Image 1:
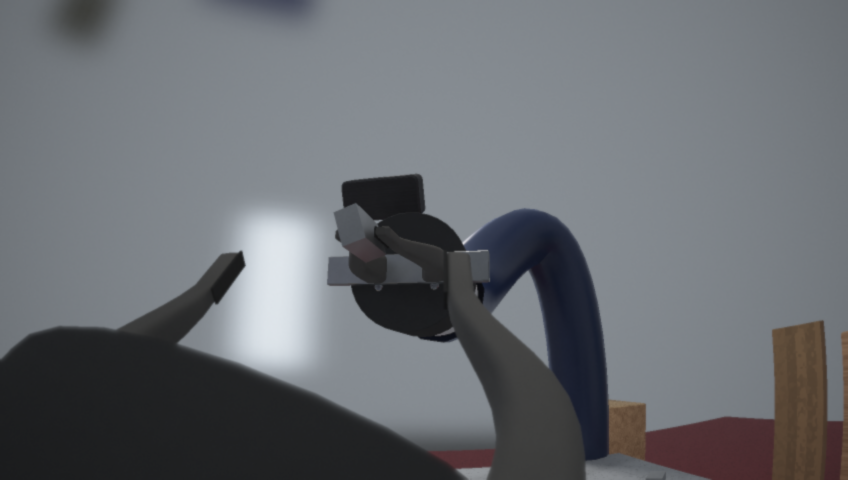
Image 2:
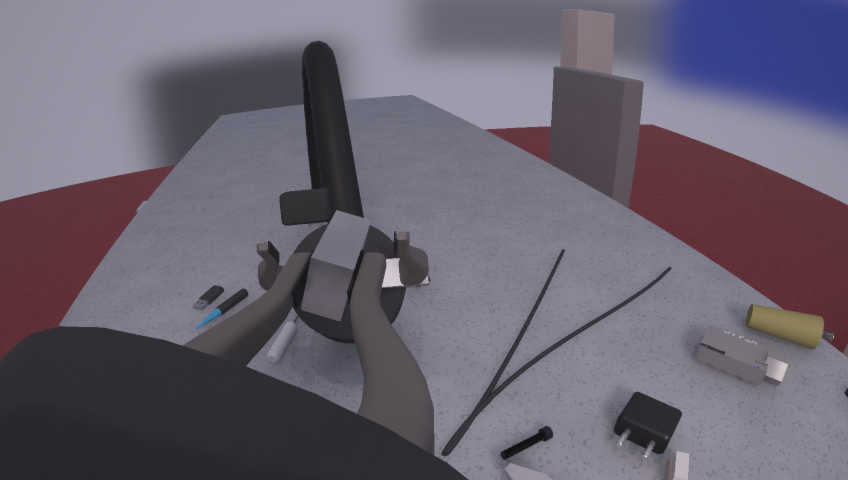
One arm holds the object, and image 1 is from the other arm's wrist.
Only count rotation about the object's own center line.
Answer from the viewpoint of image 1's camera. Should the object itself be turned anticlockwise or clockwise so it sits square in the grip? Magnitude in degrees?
Clockwise, 19°
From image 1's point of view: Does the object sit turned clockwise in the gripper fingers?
No
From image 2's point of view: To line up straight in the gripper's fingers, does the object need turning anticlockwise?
Yes
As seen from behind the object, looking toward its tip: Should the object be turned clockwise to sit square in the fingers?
No
